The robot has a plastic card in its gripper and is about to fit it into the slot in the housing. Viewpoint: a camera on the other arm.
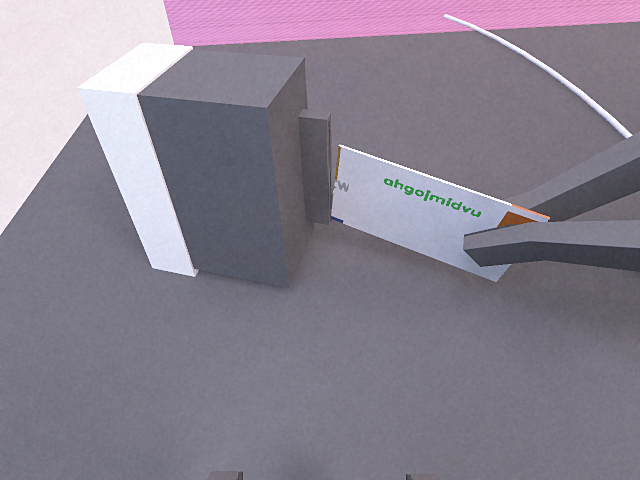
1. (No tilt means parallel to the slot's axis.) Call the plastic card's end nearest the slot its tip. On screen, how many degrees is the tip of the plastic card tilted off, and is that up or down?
11.9°, up
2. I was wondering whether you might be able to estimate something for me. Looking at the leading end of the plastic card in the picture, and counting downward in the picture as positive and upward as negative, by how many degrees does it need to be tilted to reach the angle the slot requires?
+11.9°
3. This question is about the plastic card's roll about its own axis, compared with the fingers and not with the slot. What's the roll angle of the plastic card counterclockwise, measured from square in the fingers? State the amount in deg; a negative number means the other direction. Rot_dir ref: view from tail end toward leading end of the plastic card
-1.8
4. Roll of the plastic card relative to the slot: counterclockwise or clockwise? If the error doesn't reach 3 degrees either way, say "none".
Counterclockwise
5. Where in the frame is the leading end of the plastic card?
(334, 185)
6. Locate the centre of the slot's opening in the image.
(330, 173)
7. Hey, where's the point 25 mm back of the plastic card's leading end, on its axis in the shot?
(385, 204)
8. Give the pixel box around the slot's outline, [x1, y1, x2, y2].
[328, 122, 331, 216]
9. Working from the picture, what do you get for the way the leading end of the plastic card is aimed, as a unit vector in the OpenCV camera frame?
[-0.91, -0.36, 0.20]
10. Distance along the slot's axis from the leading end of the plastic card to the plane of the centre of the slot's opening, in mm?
4 mm
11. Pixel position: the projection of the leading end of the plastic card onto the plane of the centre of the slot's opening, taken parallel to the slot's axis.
(326, 184)
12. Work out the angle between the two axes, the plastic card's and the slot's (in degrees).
11.9
